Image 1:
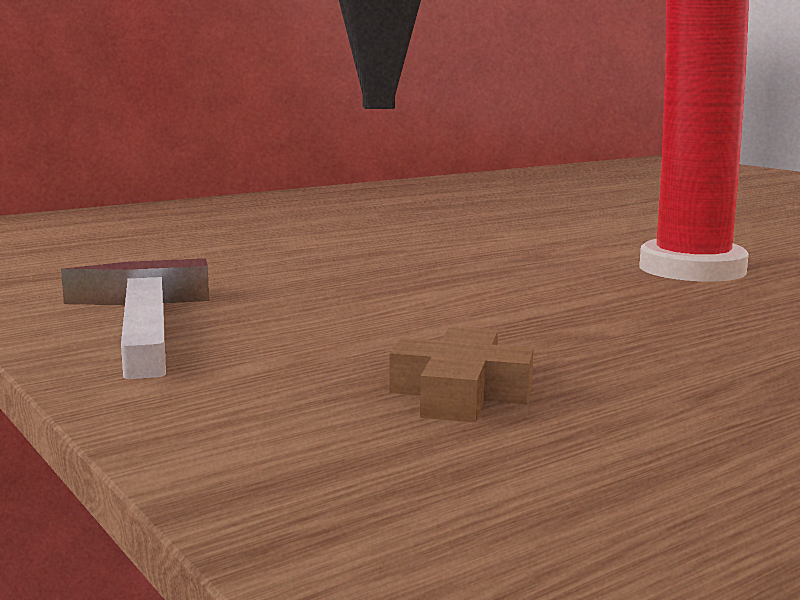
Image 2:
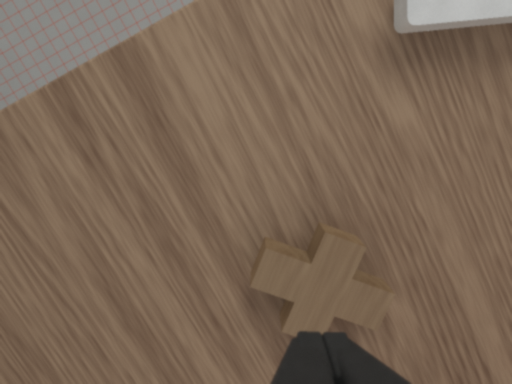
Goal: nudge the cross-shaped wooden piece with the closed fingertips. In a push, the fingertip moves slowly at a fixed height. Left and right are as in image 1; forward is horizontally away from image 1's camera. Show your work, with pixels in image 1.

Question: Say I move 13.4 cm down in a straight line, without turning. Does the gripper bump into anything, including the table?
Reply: Path of the gripper's tip: (378, 108) to (378, 367)
Height above the table: 15.9 cm to 2.5 cm
Nothing is in the way.
Answer: No
